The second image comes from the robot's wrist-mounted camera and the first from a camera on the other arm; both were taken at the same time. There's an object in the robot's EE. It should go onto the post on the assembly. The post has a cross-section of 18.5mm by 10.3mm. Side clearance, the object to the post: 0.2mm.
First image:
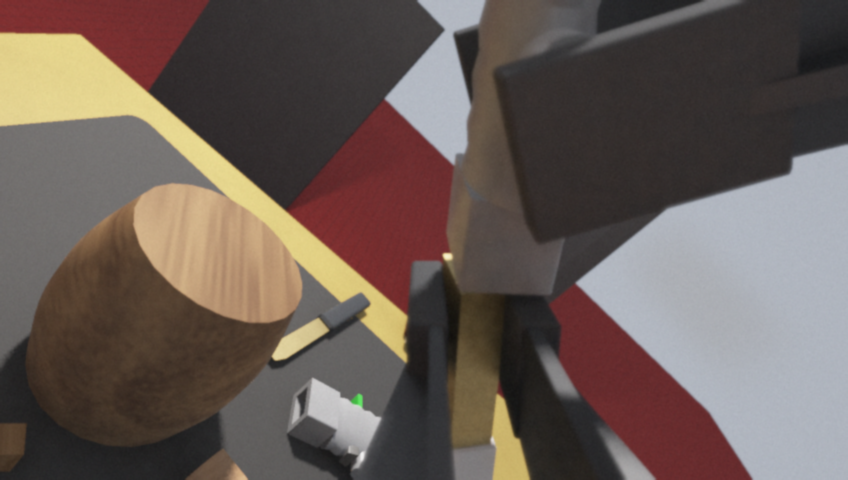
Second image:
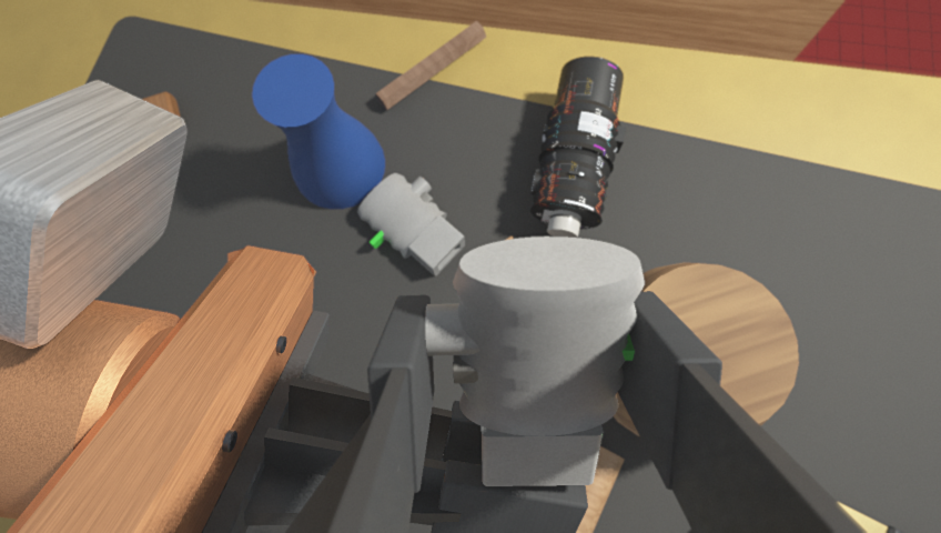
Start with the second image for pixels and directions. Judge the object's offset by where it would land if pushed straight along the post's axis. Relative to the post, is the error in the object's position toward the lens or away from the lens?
Toward the lens

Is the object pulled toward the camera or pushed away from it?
pulled

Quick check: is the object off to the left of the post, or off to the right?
It's off to the left.

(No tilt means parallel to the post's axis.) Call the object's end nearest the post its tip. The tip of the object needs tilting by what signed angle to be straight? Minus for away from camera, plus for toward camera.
+3°

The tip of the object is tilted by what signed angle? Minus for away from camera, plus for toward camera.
-3°

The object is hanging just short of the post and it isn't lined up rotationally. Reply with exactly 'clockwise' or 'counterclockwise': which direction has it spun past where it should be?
clockwise

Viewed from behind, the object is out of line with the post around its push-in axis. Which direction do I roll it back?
Counterclockwise
